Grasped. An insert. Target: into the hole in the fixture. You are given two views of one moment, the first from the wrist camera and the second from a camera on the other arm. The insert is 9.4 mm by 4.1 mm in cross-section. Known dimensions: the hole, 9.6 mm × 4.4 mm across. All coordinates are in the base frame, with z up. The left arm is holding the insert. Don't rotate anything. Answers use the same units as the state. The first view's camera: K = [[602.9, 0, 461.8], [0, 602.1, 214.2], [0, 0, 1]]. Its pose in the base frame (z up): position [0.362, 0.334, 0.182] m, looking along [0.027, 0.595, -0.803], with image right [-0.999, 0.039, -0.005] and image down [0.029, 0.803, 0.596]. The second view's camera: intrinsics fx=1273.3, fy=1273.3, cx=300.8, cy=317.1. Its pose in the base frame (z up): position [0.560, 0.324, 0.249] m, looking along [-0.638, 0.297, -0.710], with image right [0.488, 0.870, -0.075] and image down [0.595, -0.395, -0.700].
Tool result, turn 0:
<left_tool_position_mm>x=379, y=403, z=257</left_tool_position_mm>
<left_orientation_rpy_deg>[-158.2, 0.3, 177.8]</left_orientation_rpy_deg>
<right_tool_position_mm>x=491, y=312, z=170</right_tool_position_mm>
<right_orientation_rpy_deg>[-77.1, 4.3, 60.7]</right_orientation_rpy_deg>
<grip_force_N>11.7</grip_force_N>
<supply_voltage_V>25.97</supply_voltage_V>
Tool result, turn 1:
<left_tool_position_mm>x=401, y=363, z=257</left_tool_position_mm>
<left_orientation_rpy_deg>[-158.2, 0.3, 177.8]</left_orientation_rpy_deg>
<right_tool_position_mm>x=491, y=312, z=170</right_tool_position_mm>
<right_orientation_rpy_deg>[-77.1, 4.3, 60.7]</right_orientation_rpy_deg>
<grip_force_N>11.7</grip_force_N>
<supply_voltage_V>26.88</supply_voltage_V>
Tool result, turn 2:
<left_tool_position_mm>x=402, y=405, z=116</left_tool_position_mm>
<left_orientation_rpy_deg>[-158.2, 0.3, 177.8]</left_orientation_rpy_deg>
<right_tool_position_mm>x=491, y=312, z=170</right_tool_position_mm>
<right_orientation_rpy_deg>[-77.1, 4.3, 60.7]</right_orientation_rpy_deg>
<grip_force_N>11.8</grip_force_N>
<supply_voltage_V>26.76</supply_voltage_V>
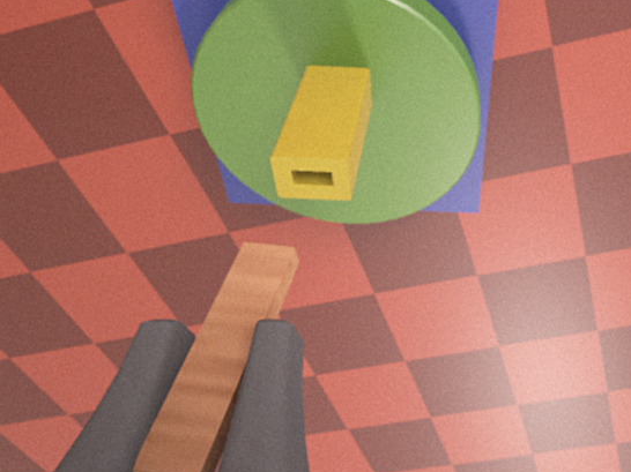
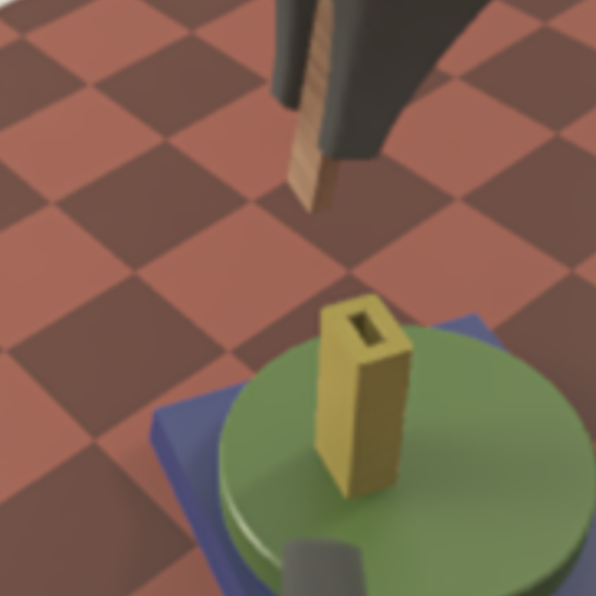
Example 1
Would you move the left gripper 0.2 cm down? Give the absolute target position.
x=402, y=405, z=114
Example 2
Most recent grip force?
11.8 N
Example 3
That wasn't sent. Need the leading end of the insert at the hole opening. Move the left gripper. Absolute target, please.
x=404, y=414, z=78
